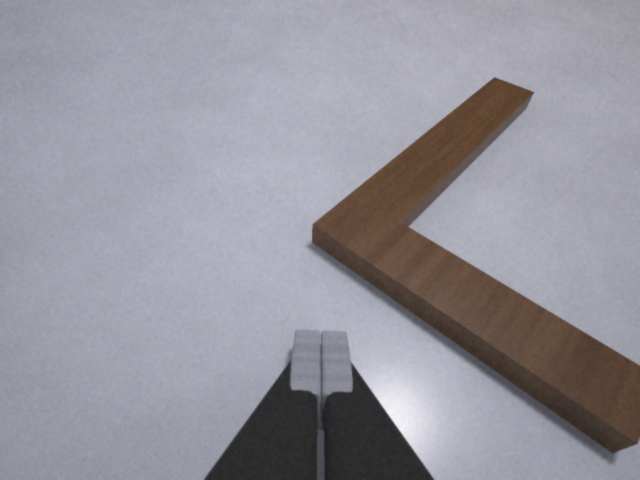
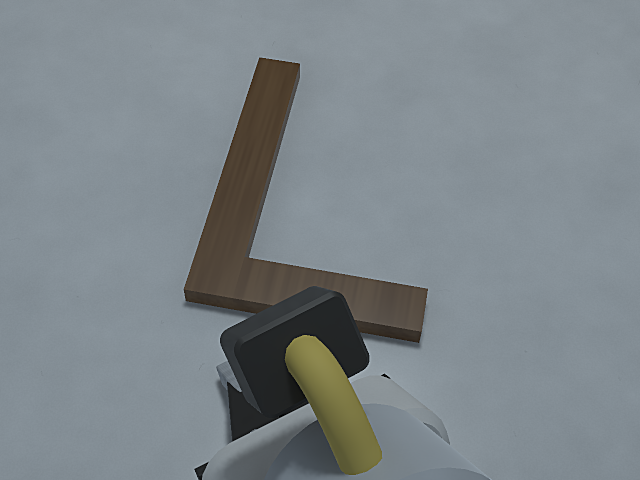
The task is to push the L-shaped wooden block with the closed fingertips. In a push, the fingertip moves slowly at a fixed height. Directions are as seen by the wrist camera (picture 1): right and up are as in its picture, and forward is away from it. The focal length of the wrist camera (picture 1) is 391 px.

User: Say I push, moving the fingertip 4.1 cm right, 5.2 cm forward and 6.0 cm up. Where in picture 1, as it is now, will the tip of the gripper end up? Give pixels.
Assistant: (408, 187)

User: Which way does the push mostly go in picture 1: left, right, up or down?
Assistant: up

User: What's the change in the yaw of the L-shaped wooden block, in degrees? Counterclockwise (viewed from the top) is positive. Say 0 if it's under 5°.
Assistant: -11

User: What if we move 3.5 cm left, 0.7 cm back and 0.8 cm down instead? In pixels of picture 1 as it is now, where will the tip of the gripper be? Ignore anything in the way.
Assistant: (209, 376)

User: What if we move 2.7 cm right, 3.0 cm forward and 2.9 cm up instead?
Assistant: (386, 255)

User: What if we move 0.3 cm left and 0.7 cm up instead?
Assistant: (312, 324)

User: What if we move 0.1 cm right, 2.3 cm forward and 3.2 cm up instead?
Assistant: (321, 248)
